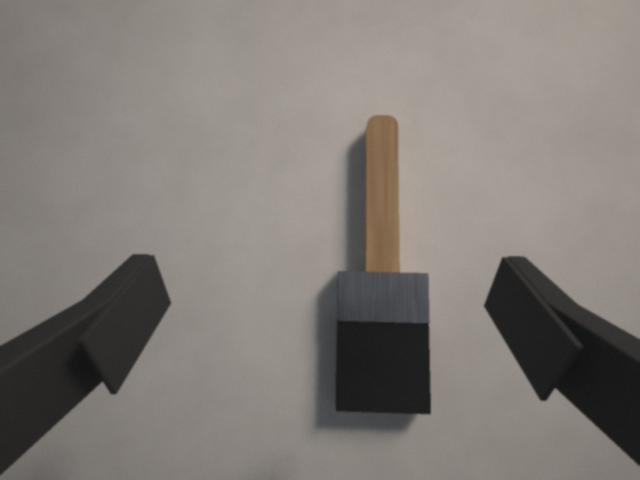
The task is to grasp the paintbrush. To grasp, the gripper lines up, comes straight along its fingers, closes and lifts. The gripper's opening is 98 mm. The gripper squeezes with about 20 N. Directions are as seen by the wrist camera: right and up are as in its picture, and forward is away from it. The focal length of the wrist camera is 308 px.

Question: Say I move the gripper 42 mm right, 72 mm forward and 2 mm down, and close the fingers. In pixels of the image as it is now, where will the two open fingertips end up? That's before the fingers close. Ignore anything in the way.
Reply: (310, 266) and (495, 267)

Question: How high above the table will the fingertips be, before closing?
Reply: 13 mm

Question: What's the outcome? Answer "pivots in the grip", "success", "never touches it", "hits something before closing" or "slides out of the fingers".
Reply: success
